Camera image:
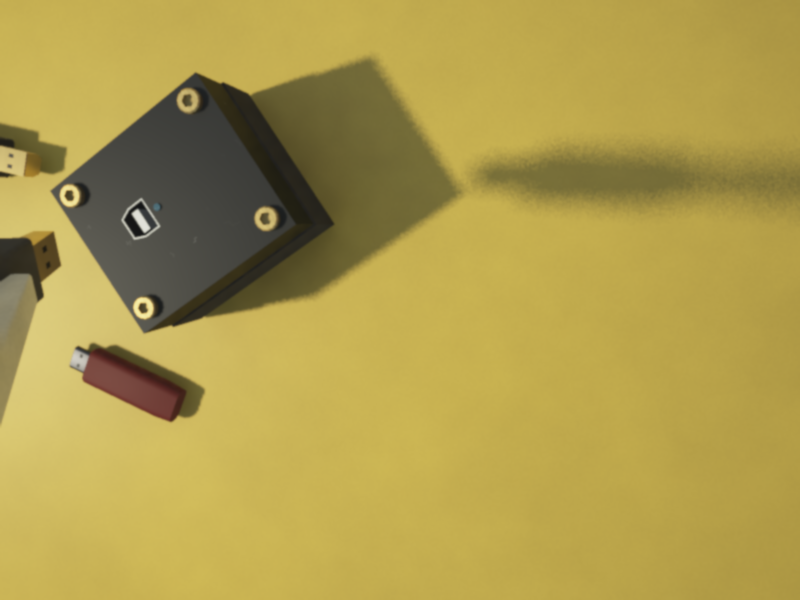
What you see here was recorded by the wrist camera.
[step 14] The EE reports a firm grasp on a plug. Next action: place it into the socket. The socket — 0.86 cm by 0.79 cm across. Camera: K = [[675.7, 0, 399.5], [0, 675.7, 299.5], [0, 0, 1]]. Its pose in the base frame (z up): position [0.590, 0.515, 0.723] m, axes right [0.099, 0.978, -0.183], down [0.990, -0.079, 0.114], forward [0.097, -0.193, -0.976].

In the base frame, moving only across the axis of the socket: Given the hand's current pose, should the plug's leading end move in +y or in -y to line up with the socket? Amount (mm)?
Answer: -y, 1.4 mm
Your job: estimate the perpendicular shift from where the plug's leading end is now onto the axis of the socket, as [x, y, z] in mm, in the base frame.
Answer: [-6.1, -1.4, 0.0]
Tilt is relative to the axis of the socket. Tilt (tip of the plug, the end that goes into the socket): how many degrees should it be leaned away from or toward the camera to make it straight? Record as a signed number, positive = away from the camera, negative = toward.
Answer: -12°
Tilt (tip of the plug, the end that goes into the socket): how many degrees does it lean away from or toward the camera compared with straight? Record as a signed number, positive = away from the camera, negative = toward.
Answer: 12°
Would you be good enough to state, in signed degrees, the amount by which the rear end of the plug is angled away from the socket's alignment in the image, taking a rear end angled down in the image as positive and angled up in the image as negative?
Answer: +17°
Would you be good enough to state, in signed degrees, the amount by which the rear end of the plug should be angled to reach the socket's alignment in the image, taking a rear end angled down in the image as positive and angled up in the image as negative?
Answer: -17°
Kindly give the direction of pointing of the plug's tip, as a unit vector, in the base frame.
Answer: [-0.31, -0.17, -0.93]
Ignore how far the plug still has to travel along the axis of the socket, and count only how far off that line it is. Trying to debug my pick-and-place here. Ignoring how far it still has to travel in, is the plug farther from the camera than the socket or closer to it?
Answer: Closer
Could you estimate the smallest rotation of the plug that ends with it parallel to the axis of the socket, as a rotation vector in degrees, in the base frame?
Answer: [10, -18, 0]
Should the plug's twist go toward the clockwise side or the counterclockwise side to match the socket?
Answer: counterclockwise
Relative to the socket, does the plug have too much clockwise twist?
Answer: Yes.
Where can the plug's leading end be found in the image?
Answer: [41, 248]
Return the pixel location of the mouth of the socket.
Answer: [139, 221]
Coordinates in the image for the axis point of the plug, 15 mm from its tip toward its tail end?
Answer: [6, 273]
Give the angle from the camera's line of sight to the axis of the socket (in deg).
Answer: 32 degrees
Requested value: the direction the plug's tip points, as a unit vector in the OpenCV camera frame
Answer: [-0.03, -0.40, 0.91]
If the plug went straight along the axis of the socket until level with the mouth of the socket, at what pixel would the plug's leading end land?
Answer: [147, 242]
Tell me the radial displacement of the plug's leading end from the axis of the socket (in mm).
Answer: 6.3 mm
